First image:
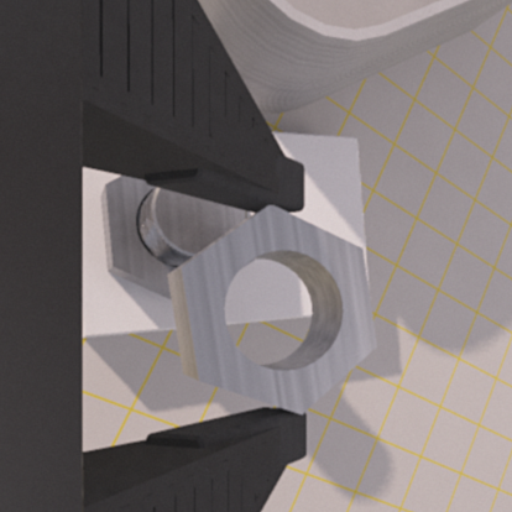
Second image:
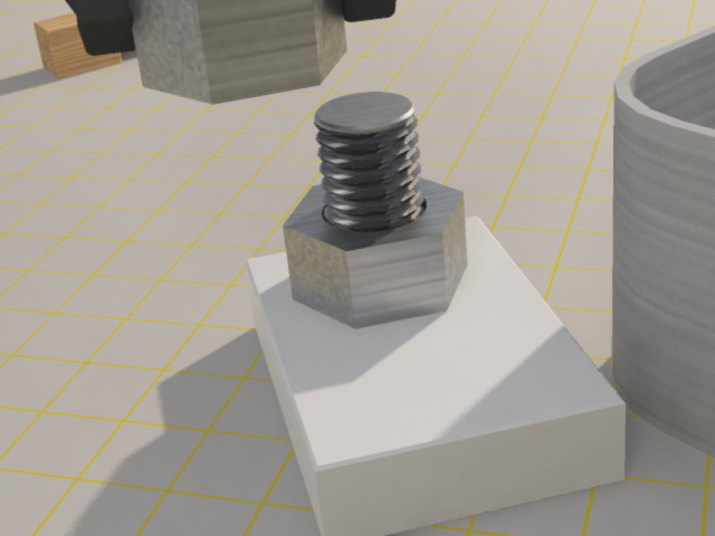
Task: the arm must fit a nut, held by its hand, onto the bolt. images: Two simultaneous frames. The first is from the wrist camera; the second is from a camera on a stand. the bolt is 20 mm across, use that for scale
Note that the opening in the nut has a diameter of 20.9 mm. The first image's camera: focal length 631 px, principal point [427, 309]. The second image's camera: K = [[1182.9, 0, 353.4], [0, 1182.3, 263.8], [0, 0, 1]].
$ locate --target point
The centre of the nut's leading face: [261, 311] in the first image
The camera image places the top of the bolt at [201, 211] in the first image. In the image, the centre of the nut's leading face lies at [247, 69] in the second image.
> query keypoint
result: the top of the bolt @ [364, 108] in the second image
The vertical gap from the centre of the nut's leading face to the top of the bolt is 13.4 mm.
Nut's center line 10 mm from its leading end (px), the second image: [239, 13]
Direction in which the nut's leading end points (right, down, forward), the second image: [0.09, 0.89, 0.45]
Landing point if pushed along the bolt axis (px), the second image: [257, 140]
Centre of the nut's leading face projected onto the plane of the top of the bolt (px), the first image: [243, 312]
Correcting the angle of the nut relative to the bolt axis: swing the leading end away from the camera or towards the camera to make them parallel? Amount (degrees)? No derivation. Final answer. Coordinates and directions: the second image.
Away, 1 deg
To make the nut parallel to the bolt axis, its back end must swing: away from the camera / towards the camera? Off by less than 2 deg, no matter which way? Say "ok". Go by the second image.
ok
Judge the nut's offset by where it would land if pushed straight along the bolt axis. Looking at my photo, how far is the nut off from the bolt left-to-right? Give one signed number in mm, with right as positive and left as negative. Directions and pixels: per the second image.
-20.4 mm
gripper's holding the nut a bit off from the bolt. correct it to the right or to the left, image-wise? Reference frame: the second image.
to the right
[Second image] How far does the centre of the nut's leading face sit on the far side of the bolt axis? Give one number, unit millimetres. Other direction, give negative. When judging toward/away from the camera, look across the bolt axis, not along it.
-10.1
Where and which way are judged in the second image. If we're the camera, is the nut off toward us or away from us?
toward us
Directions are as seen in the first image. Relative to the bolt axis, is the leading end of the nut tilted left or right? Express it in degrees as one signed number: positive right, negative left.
1
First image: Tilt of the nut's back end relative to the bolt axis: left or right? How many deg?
Left, 1 deg
